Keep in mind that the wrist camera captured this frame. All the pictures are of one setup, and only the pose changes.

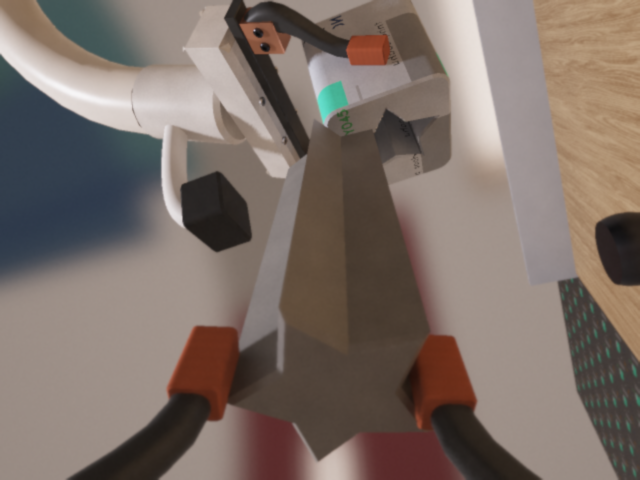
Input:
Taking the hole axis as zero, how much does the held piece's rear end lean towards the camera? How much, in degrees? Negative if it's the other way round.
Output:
34
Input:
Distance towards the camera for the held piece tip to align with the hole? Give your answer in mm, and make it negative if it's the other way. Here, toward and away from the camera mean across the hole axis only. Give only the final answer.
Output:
-15
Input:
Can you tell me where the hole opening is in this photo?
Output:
[393, 141]

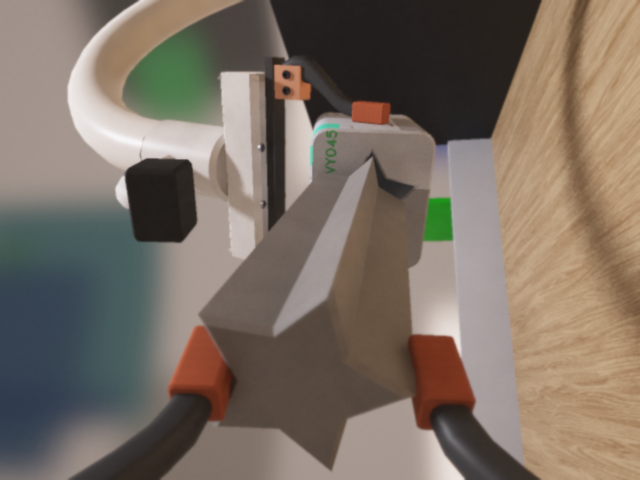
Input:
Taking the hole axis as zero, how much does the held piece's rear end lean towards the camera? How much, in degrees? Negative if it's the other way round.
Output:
5
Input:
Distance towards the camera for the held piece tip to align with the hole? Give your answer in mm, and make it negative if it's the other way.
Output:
-2
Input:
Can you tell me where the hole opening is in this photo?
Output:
[368, 199]

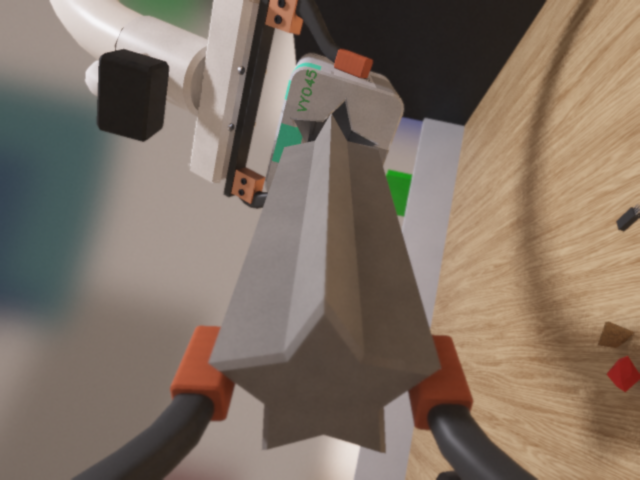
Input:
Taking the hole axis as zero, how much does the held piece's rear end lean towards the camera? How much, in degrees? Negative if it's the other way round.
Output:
0
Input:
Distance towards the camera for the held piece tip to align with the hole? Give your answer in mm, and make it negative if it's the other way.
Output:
0
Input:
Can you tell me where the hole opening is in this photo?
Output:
[331, 145]

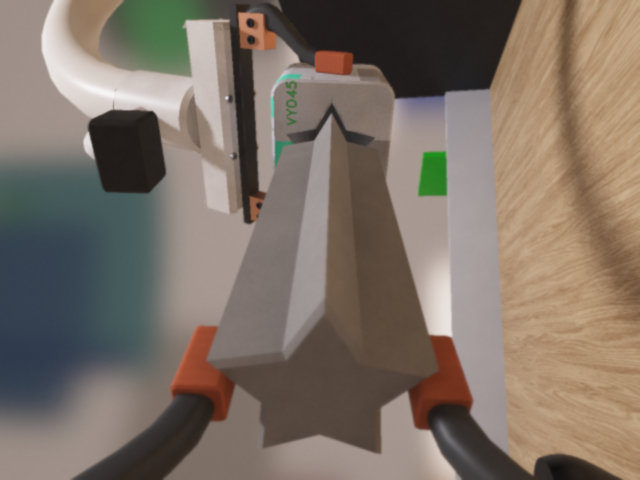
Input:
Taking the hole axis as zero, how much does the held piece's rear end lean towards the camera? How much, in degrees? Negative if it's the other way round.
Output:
0
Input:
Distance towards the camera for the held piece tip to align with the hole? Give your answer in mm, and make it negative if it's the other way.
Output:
0
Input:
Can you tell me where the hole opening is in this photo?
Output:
[330, 150]

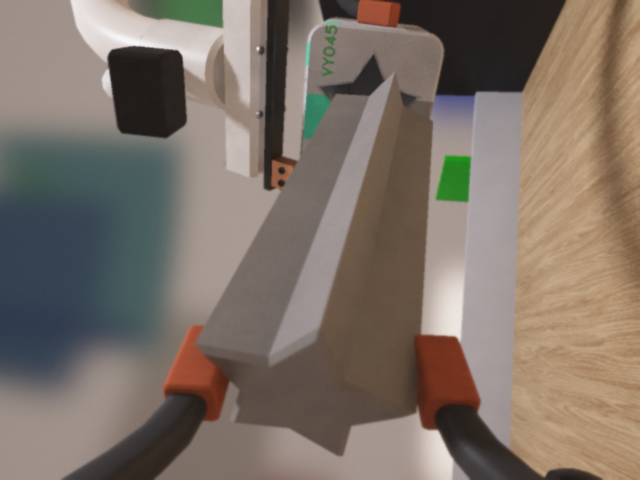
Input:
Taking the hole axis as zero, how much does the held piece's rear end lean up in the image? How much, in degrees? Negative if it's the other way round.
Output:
-9
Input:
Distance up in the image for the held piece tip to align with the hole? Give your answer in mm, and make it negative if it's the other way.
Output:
3
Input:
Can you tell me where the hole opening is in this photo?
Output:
[366, 108]
